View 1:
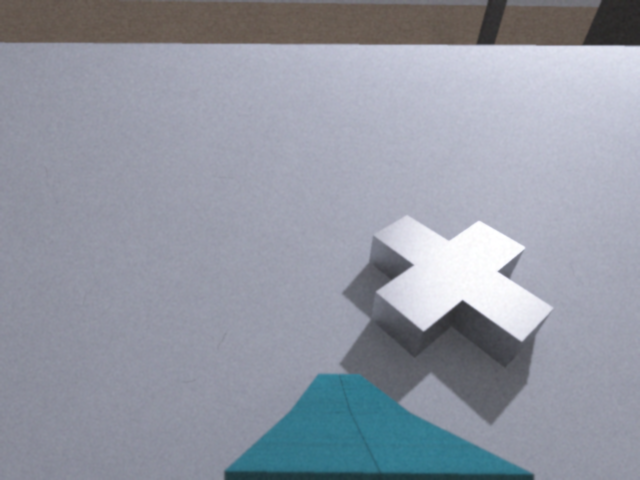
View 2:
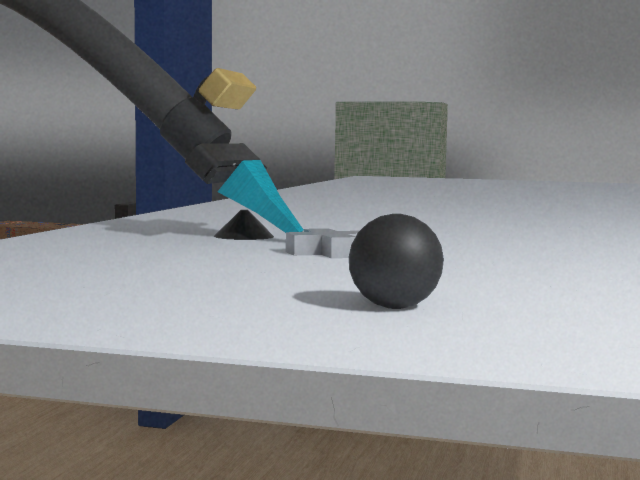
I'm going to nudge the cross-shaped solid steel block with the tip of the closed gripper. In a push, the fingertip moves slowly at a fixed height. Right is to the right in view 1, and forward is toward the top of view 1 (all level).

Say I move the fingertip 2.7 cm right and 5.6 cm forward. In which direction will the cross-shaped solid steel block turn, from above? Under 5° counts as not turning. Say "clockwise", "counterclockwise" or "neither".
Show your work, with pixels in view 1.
The push goes from (338, 385) to (391, 272).
In view 1, it goes mostly up.
The center of mass is at (450, 282).
The push's line passes left of the center of mass.
Pushing up, left of the center of mass, turns it clockwise.
Answer: clockwise

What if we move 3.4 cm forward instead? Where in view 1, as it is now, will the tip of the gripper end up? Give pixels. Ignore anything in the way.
(335, 308)

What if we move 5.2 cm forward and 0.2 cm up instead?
(334, 274)
